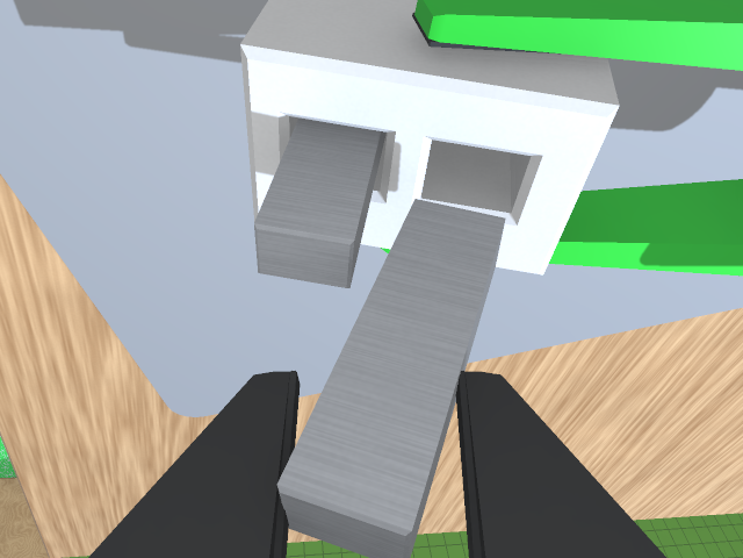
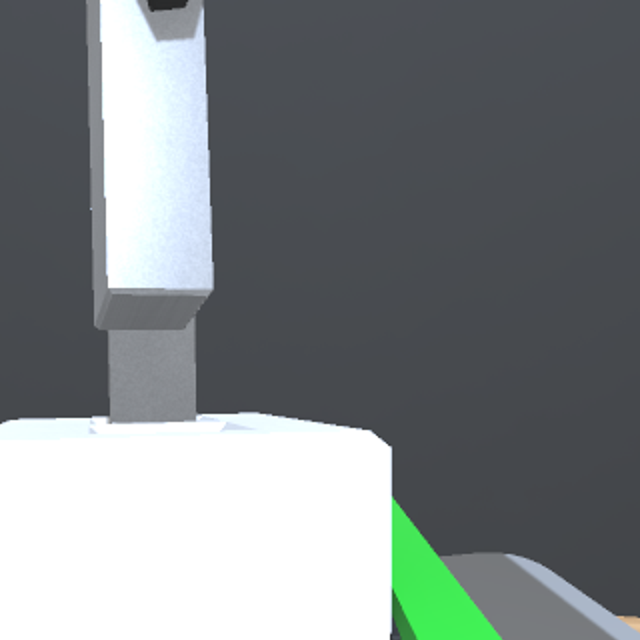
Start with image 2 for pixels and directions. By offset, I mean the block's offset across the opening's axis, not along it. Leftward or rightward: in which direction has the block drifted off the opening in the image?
Leftward
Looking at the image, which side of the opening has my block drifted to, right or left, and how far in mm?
Left, 1.4 mm
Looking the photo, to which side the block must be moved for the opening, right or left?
Right
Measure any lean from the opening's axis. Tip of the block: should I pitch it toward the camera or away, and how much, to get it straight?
Away, 11°
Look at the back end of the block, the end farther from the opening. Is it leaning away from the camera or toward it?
Away
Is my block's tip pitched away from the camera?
No.
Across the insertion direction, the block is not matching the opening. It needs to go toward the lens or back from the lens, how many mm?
Toward the lens, 2.1 mm.
